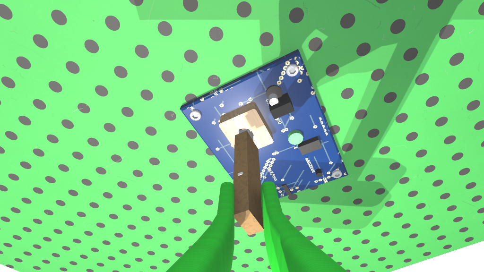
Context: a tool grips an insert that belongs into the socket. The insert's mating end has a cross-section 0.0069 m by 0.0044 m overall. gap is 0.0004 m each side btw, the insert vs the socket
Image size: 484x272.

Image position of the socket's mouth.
(246, 133)
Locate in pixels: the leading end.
(246, 134)
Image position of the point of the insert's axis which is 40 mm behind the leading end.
(248, 209)
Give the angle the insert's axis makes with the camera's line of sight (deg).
35.4°
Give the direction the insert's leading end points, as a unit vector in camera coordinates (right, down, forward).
[0.00, -0.58, 0.81]
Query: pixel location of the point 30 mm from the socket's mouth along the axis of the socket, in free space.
(247, 180)
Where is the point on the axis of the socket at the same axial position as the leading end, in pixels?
(247, 144)
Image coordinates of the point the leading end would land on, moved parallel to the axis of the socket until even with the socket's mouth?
(246, 123)
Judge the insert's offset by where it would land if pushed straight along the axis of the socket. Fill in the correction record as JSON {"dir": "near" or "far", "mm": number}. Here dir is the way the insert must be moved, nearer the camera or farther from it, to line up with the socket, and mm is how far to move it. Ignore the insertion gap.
{"dir": "far", "mm": 5.6}
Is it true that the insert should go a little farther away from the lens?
Yes
